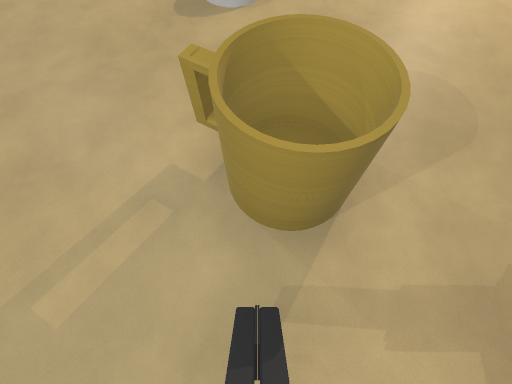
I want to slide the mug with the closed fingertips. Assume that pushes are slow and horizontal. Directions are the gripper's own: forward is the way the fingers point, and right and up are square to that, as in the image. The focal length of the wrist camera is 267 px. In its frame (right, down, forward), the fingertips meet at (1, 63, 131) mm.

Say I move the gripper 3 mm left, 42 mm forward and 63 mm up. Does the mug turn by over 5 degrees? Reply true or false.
true
